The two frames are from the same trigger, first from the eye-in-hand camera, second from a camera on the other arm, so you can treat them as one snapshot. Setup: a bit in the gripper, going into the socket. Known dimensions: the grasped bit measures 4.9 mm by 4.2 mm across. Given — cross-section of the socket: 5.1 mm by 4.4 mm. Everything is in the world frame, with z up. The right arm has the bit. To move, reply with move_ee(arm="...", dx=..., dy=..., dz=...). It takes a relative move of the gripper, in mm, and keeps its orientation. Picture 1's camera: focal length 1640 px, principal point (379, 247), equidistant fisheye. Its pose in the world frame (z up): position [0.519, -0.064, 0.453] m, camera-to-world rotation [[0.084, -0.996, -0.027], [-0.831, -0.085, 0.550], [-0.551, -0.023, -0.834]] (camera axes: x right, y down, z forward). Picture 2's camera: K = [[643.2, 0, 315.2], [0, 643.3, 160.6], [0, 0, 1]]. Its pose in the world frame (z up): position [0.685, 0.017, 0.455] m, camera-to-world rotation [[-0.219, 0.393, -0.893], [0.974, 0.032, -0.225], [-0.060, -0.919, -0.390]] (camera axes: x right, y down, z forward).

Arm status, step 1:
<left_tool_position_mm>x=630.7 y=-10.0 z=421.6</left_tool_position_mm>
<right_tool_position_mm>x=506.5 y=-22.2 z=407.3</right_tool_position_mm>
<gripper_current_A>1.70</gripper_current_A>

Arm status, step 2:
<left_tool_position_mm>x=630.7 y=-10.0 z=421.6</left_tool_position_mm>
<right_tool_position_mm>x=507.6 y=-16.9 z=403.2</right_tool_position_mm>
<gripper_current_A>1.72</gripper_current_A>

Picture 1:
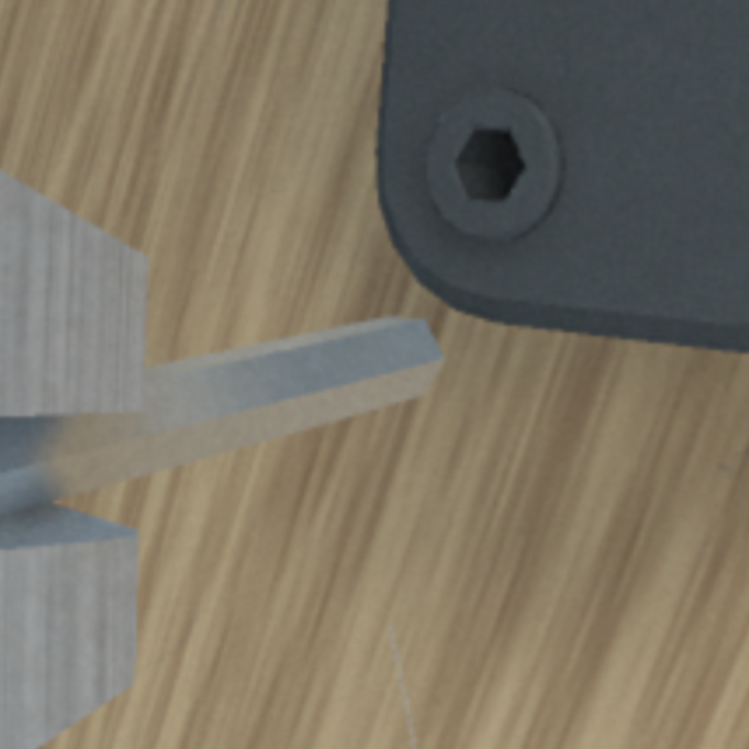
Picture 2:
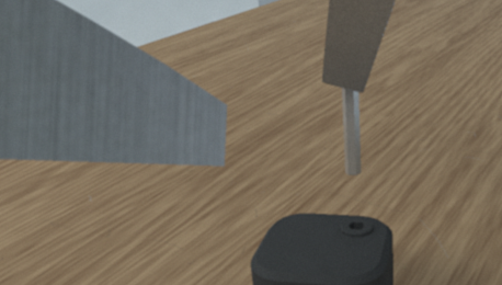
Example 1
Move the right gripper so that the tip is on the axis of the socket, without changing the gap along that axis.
move_ee(arm="right", dx=11.2, dy=2.6, dz=0.0)
